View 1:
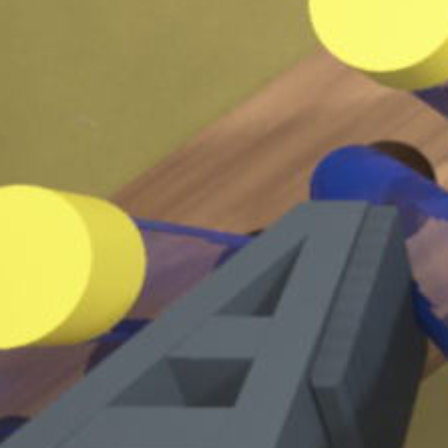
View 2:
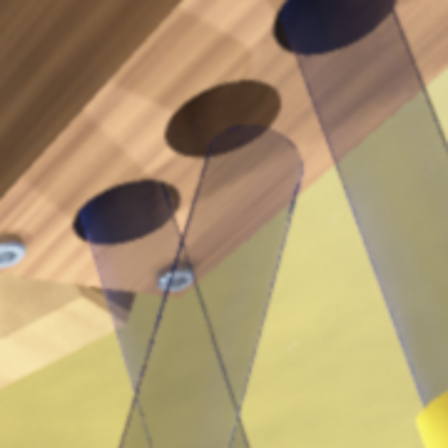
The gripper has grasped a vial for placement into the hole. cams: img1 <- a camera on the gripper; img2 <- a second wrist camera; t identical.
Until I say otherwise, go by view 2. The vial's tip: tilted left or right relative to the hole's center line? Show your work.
Tip at [257, 155]
30 mm back along its center line: [193, 383]
If it were straight, that would be at [341, 398]
The difference has a component of 133.5 px left
At about 9.81 px/mm, that's 133.5 / 9.81 = 13.6 mm
Its rear end leans asin(13.6 / 30) = 27° that way, so its tip points right
So: right
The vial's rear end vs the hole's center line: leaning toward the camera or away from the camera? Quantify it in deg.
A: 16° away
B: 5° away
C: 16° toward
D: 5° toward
C
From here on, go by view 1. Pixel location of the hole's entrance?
[385, 192]
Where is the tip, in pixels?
[353, 186]
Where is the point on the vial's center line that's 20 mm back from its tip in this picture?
[386, 213]
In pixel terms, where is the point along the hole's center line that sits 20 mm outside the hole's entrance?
[334, 174]
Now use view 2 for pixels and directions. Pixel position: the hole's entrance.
[223, 120]
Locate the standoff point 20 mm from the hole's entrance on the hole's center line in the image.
[276, 275]
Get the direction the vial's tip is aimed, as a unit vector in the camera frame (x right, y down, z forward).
[0.25, -0.88, 0.40]
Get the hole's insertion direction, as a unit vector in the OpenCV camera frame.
[-0.27, -0.92, 0.29]
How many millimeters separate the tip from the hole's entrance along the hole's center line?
5.6 mm
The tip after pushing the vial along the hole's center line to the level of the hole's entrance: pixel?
[242, 113]
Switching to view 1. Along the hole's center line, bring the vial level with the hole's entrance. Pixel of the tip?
[367, 191]
